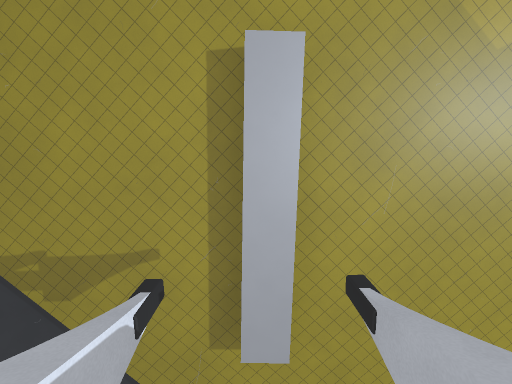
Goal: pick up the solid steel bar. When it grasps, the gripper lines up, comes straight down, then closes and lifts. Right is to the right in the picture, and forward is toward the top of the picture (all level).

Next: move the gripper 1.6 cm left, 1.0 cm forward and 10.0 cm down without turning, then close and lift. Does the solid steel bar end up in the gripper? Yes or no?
No

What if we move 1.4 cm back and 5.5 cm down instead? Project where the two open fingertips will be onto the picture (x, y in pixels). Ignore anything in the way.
(194, 262) and (314, 259)

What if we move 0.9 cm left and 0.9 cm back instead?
(145, 306) and (324, 303)

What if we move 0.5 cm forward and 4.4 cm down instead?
(189, 241) and (319, 239)

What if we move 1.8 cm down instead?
(176, 268) and (332, 265)

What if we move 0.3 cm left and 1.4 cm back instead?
(159, 316) and (336, 312)

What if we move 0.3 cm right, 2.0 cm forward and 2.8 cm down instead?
(186, 225) and (334, 223)

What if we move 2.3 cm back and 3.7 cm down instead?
(188, 289) and (320, 286)
